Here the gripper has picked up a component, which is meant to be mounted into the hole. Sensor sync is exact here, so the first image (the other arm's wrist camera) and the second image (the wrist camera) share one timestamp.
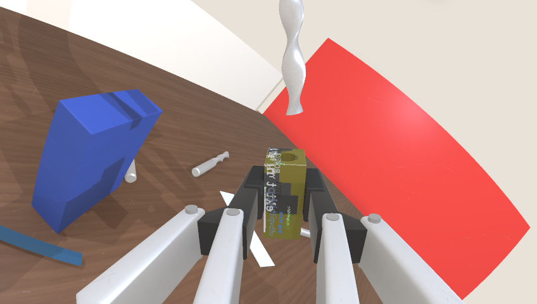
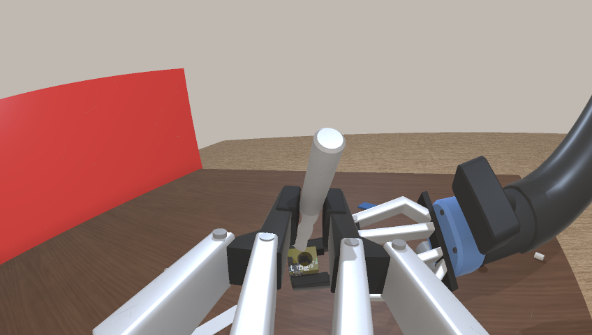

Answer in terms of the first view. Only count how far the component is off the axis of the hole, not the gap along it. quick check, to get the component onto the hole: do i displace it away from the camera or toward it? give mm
toward the camera, 5 mm

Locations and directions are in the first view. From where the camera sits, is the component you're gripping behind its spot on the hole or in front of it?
Behind

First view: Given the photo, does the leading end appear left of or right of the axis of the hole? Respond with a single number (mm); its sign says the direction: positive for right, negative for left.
3

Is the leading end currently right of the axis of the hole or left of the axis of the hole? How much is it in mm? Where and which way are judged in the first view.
Right, 3 mm

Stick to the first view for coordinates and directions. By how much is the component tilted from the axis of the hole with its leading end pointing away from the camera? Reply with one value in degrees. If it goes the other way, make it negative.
6

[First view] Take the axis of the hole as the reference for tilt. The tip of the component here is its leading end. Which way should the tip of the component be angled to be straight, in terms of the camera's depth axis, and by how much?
Toward the camera, 6°

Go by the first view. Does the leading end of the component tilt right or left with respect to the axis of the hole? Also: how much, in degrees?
Right, 3 degrees

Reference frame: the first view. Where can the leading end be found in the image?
[294, 112]

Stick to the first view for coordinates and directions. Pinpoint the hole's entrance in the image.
[286, 156]

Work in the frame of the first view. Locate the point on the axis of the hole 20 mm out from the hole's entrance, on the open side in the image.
[287, 116]

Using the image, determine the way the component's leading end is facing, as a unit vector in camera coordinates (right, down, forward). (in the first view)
[0.05, 0.91, 0.42]

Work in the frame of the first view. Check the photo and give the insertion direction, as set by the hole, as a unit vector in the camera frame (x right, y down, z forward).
[-0.02, 0.94, 0.34]

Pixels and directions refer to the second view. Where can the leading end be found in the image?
[298, 246]

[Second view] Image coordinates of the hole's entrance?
[304, 258]

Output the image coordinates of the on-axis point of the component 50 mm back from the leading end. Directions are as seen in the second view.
[306, 218]

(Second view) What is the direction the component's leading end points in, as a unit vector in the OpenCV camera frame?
[-0.08, 0.55, 0.83]

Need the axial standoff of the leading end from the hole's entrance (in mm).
21 mm

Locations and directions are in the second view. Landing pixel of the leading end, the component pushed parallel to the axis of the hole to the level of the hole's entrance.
[298, 255]

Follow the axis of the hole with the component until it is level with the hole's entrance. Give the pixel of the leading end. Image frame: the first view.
[292, 154]

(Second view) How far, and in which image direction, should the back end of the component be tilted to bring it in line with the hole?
6° to the left

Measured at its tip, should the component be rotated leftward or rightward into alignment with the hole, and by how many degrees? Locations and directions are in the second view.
Rightward, 6°
